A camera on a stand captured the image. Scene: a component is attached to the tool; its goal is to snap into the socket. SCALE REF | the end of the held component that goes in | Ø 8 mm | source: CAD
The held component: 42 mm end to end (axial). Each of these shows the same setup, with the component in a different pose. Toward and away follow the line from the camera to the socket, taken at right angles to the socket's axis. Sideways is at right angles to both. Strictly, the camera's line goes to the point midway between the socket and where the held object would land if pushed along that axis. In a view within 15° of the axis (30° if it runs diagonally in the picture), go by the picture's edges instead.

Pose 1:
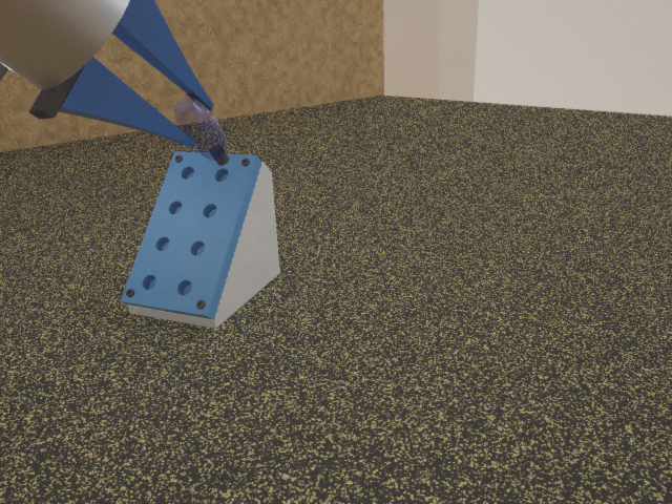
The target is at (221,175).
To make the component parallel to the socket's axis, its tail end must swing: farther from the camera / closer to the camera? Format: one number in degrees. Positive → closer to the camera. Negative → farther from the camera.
17
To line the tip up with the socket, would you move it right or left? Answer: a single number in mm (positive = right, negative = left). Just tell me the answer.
-7
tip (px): (223,161)
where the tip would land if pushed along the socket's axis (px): (228,166)
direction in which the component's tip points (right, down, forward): [0.37, 0.61, 0.70]
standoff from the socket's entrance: 7 mm

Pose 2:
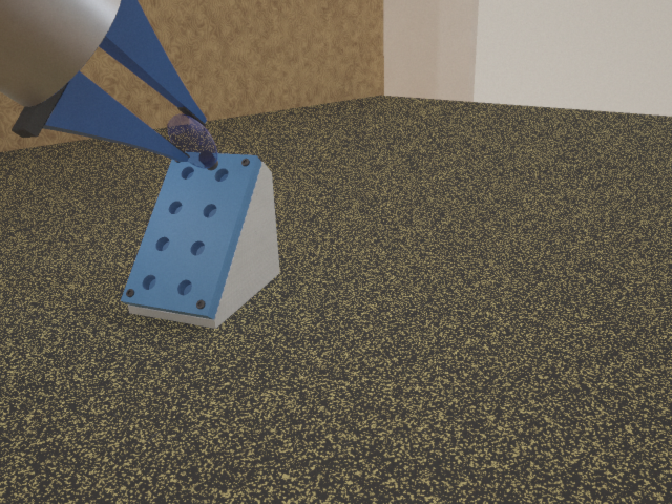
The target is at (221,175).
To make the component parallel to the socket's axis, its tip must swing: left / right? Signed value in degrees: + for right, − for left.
2
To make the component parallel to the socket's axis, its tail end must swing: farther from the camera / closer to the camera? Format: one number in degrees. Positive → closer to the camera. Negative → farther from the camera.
-5
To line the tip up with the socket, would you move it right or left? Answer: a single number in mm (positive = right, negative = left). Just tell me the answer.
0
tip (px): (212,164)
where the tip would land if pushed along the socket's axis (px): (222,175)
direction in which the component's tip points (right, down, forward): [0.21, 0.35, 0.91]
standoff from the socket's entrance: 12 mm

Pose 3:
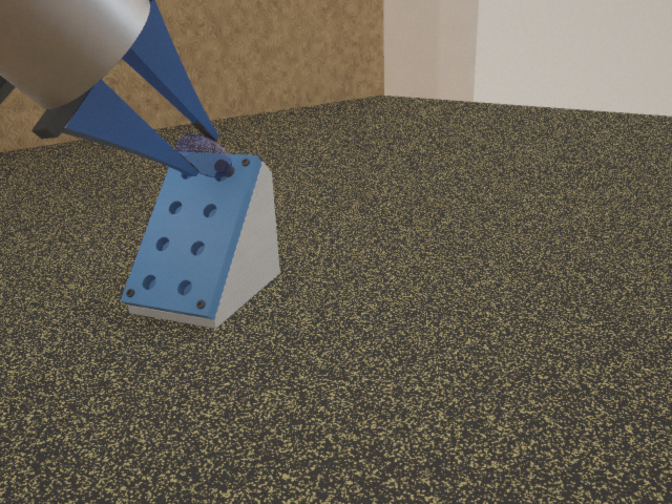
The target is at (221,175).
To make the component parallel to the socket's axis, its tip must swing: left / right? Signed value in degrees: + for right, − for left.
-10
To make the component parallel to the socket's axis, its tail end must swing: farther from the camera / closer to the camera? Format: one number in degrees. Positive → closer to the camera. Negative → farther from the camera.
-5
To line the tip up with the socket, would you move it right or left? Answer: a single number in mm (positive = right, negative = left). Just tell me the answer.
-5
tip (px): (229,171)
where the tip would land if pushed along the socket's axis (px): (230,173)
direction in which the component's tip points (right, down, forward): [0.36, 0.20, 0.91]
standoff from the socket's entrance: 2 mm

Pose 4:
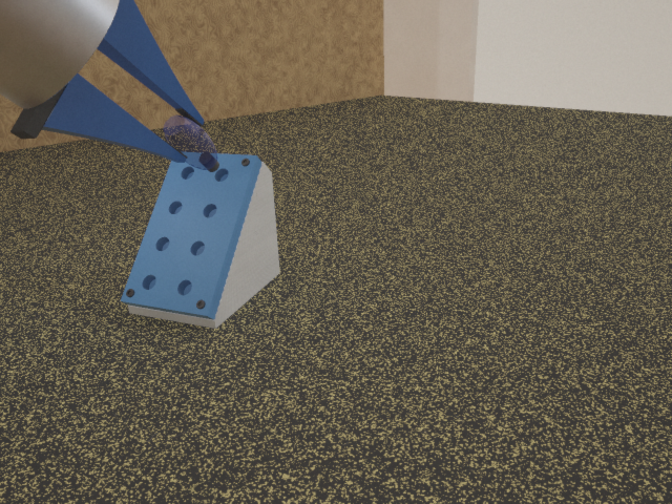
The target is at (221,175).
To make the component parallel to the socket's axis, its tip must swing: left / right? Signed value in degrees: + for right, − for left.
0
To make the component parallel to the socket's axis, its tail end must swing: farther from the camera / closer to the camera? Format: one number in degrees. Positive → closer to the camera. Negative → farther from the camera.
0
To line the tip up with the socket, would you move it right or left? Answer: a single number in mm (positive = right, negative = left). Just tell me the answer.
0
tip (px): (213,166)
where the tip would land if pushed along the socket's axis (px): (221,175)
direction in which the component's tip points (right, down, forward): [0.29, 0.37, 0.88]
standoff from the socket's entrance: 10 mm

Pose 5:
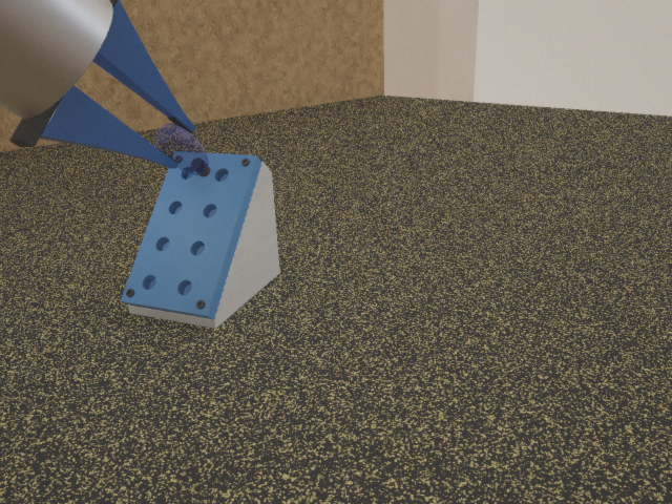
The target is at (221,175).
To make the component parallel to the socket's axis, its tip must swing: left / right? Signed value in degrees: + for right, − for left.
0
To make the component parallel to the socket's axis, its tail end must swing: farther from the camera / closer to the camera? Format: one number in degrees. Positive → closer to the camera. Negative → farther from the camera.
0
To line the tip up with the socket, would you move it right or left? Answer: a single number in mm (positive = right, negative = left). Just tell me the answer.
6
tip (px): (204,171)
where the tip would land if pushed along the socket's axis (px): (205,171)
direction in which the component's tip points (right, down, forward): [0.29, 0.37, 0.88]
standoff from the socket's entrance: 0 mm

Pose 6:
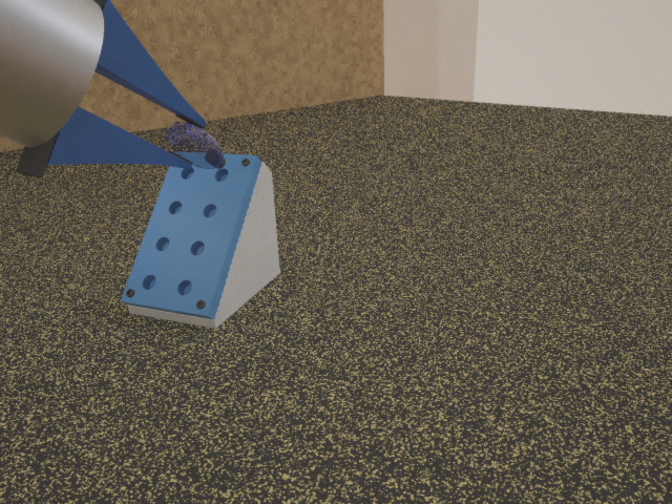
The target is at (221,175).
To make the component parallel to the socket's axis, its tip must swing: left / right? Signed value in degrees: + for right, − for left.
-9
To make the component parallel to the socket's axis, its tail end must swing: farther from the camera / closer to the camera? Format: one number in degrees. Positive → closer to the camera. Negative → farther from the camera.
-5
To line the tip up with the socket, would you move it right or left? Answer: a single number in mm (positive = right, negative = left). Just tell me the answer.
-4
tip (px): (220,162)
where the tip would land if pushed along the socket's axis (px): (229,172)
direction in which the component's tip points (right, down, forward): [0.35, 0.21, 0.92]
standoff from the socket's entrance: 12 mm
